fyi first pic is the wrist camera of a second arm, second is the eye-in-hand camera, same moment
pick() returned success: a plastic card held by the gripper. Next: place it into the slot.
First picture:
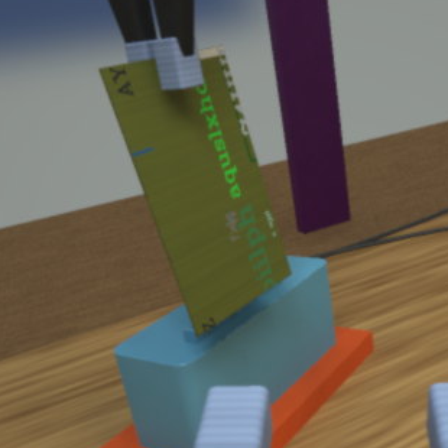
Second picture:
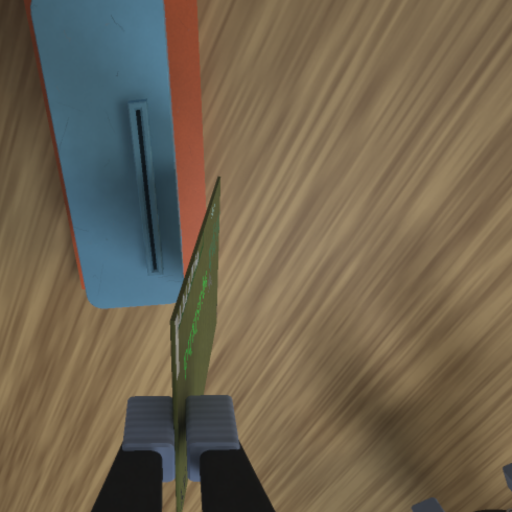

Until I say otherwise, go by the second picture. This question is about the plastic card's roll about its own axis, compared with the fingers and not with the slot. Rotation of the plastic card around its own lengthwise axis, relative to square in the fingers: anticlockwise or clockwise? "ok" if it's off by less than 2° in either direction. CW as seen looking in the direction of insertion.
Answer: ok
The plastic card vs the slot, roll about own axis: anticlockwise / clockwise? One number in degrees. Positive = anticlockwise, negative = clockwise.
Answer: -3
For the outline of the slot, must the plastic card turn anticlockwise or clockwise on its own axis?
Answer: anticlockwise
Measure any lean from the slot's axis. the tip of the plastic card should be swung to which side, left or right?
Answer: left
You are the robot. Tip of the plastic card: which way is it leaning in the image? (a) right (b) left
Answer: a
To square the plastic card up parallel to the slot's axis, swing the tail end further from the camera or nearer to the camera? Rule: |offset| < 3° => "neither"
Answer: neither
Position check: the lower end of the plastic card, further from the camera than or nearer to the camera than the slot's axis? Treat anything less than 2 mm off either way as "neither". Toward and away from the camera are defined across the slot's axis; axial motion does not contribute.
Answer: further
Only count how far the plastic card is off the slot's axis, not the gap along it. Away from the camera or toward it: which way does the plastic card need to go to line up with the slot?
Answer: toward
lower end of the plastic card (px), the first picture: [248, 303]
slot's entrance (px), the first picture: [235, 297]
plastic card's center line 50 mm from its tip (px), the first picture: [203, 166]
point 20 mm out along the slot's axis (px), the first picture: [226, 251]
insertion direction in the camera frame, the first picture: [0.12, 0.91, 0.40]
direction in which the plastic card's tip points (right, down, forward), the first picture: [0.27, 0.91, 0.31]
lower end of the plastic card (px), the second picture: [217, 256]
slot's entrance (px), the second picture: [147, 197]
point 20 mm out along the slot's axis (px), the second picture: [144, 217]
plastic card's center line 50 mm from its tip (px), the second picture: [198, 336]
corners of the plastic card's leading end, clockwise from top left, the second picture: [217, 180], [220, 180], [216, 320], [214, 319]
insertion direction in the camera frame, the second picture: [0.03, -0.54, 0.84]
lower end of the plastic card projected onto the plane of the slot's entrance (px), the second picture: [215, 245]
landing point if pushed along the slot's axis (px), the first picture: [252, 325]
